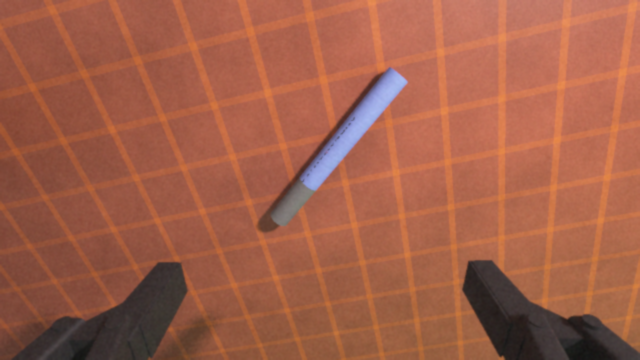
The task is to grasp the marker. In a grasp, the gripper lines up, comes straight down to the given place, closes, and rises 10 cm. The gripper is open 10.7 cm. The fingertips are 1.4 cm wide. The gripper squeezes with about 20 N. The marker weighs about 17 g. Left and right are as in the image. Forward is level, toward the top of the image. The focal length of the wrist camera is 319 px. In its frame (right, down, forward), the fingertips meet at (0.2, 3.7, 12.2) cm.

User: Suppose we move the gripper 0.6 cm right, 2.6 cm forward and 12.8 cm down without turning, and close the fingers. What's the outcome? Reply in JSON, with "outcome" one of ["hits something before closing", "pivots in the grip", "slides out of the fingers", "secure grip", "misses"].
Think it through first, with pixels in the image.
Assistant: Open fingertips: (257, 126) and (406, 124)
Their height above the table: 0.6 cm
Way in: clear.
The fingers overlap it by 1.0 cm from their tips.
Width at the pads: 2.5 cm
Once gripped, the pads press on it head-on.
Weight: about 17 g
Center of mass: (332, 153), 2.6 cm horizontally from the middle of where it's gripped
The pads can hold that.
Answer: {"outcome": "secure grip"}

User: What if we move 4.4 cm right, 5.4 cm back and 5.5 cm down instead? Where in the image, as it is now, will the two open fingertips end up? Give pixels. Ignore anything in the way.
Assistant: (307, 285) and (484, 284)
